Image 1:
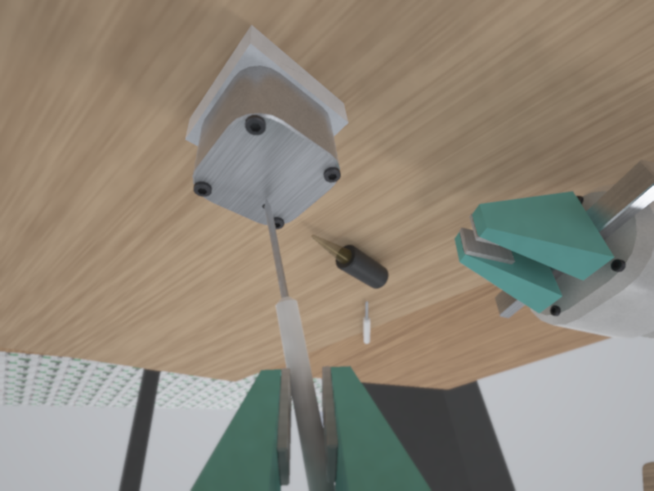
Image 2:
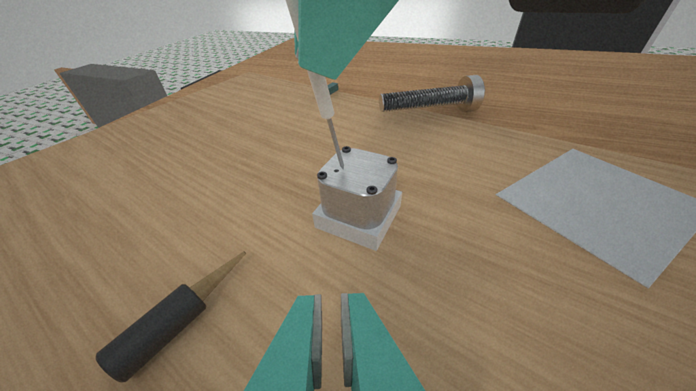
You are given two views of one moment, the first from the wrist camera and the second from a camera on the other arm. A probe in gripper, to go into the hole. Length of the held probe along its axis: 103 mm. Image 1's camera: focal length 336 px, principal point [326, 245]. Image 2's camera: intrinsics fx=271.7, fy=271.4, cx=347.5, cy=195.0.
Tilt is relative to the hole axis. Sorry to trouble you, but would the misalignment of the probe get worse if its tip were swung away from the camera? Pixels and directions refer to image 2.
Yes

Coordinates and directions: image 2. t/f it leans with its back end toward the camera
true

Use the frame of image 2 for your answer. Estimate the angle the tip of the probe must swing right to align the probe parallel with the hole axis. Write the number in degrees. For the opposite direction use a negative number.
-9

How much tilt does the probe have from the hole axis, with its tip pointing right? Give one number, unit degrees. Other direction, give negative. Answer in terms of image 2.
9
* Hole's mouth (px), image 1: [266, 206]
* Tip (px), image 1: [266, 198]
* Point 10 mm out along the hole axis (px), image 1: [266, 226]
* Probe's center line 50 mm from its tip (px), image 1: [291, 332]
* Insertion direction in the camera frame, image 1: [-0.11, -0.81, 0.58]
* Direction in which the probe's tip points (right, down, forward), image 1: [-0.23, -0.88, 0.41]
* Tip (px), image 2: [343, 169]
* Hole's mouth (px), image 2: [336, 170]
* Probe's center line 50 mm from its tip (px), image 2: [323, 97]
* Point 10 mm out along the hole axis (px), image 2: [335, 157]
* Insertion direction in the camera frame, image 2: [0.04, 0.75, 0.66]
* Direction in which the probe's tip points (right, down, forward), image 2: [0.18, 0.61, 0.77]
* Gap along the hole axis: 0.2 mm
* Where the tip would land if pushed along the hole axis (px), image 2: [343, 170]
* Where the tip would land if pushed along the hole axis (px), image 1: [266, 198]
